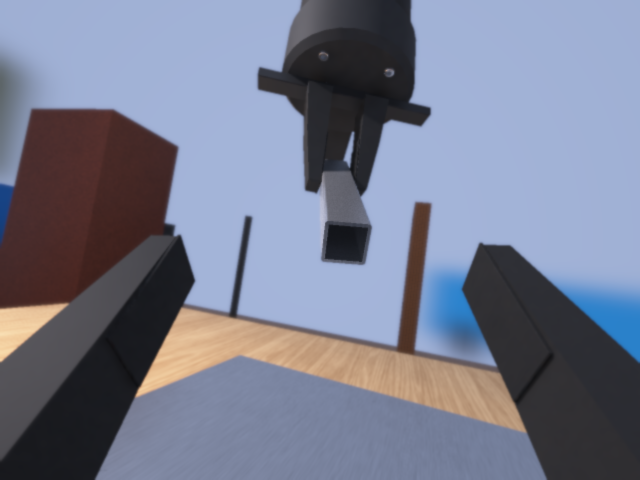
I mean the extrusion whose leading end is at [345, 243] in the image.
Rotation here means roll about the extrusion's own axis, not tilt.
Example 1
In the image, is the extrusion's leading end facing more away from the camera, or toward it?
toward

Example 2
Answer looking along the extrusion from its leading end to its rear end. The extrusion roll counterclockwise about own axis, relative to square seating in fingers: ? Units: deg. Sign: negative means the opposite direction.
6

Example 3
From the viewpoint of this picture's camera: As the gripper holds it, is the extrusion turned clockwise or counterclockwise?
counterclockwise
